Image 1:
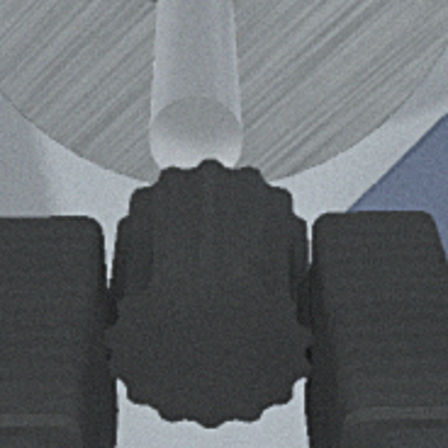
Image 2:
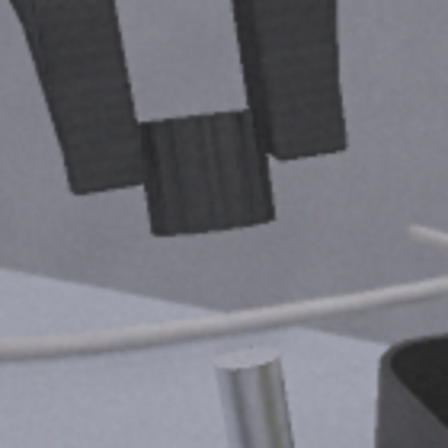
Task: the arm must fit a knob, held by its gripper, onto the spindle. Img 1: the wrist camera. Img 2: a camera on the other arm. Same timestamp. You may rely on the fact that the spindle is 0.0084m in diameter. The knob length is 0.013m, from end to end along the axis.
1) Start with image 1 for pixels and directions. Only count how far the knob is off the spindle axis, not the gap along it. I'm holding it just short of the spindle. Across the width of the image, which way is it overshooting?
To the right.
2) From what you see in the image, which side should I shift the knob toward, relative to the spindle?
The left
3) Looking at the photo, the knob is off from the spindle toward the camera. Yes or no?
No
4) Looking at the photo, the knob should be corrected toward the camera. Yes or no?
Yes
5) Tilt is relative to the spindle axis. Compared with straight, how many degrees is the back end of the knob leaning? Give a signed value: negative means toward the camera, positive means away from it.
+6°
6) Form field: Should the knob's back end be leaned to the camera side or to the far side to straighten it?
The back end should be leaned 6° to the camera side.
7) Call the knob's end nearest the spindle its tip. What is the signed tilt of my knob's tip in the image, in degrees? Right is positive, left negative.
2°
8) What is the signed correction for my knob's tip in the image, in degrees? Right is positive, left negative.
-2°
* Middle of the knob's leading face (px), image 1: (212, 242)
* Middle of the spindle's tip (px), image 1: (196, 140)
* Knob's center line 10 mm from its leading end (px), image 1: (209, 323)
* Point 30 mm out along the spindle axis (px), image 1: (197, 324)
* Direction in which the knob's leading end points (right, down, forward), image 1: [0.01, -0.74, 0.68]
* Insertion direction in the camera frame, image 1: [-0.03, -0.66, 0.75]
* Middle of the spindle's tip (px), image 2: (246, 357)
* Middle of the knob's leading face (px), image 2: (214, 227)
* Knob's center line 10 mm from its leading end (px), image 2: (202, 144)
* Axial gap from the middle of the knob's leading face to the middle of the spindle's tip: 16.8 mm
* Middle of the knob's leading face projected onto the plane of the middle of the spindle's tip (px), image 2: (236, 357)
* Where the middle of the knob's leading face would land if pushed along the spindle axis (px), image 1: (210, 150)
